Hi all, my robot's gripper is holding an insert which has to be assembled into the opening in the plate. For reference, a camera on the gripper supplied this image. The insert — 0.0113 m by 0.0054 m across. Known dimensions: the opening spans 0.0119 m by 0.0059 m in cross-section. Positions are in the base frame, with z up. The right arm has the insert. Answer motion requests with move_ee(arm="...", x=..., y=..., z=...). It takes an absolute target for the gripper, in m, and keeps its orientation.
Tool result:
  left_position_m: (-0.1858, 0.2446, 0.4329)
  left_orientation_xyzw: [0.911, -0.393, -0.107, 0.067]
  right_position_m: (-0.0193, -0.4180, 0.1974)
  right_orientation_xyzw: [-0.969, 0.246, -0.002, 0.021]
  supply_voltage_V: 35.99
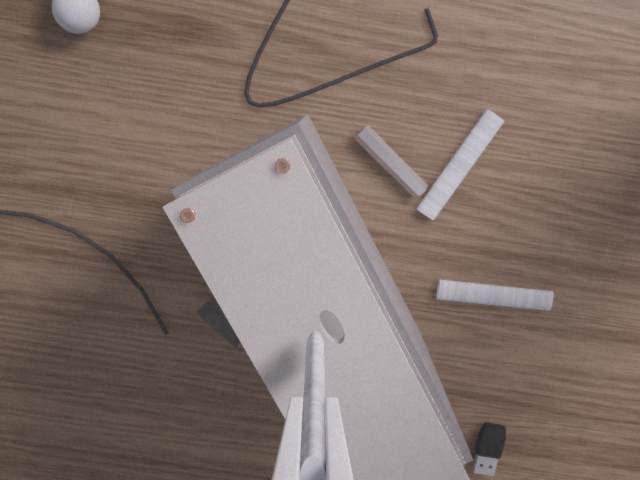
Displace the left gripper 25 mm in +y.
move_ee(arm="left", x=-0.1858, y=0.2696, z=0.4329)
